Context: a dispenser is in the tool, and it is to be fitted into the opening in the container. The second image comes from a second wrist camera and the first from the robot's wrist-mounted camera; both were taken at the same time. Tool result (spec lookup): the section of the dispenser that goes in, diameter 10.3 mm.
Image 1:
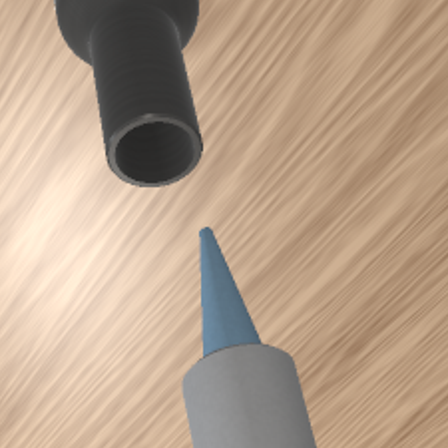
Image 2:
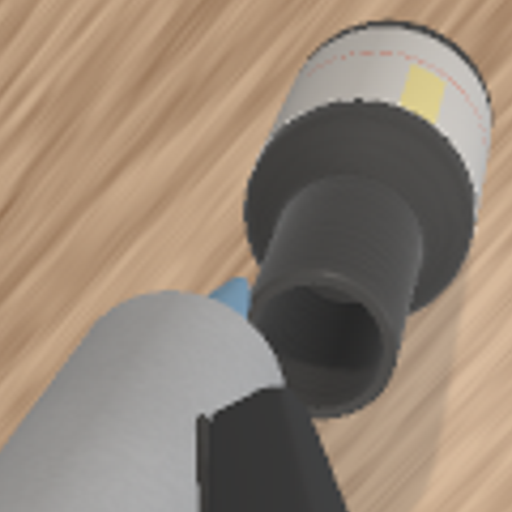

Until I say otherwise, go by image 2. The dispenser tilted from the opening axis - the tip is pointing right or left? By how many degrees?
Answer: 2 degrees right

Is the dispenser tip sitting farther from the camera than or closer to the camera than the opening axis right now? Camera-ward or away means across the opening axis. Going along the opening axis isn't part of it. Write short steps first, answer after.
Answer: Image 2: tip at [238, 287], opening at [315, 347]
Image 1: tip at [205, 231], opening at [155, 153]
Let g be the gap along the axis, d the offset away from image 2's camera, and s the offset to the right in image 2
s ≈ -8.6 mm
In image 2 it looks -3.0 mm out along the axis: 0.41 g + 0.91 d + 0.05 s = -3.0
In image 1 it looks 13.5 mm out along the axis: 0.68 g - 0.69 d - 0.25 s = 13.5
Solving: g = 9.5 mm, d = -7.1 mm
Answer: Closer

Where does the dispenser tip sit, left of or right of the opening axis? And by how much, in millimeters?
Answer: 8.6 mm left

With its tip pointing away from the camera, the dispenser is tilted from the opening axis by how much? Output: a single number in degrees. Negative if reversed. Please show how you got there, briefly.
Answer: If it were straight, the dispenser would be seen about 24° from end-on
It's seen about 20° from end-on
Its tail end leans 24 - 20 = 4° closer to the camera, so its tip points farther from the camera
Answer: +4
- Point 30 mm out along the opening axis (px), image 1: [182, 296]
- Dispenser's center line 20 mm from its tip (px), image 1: [228, 332]
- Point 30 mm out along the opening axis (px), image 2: [270, 489]
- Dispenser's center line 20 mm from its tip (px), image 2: [196, 360]
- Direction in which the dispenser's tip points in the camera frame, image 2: [0.25, -0.29, 0.93]
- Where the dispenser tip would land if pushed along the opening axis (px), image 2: [254, 250]
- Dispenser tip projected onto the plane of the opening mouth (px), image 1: [196, 190]

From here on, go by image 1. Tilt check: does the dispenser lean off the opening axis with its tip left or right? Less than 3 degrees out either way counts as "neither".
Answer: neither
